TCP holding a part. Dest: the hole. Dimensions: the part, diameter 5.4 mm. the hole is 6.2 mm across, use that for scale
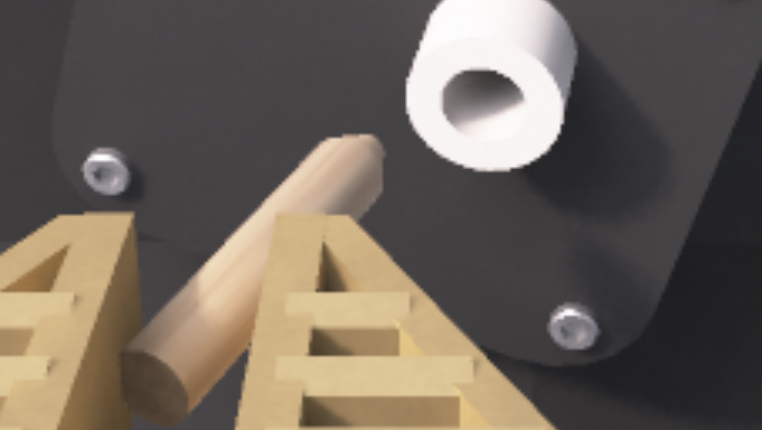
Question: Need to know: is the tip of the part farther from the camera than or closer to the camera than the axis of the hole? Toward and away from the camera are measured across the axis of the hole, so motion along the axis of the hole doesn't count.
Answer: Farther
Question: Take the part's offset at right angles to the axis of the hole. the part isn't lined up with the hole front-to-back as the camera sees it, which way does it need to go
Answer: forward, toward the camera
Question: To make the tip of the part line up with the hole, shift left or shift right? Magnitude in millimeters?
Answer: Right, 6.6 mm
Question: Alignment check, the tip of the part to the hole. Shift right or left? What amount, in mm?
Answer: Right, 6.6 mm
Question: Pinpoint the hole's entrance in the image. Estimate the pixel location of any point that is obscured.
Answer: (483, 105)
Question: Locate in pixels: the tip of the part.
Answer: (370, 147)
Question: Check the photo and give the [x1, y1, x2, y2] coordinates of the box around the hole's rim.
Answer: [441, 68, 526, 141]
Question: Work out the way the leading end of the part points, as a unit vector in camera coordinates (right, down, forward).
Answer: [0.44, -0.42, 0.79]
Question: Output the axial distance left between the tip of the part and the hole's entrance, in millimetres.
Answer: 6.5 mm
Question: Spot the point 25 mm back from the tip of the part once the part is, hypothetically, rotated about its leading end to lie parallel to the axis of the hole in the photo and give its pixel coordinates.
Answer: (278, 394)
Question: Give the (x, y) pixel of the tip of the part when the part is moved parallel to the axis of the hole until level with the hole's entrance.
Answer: (389, 95)
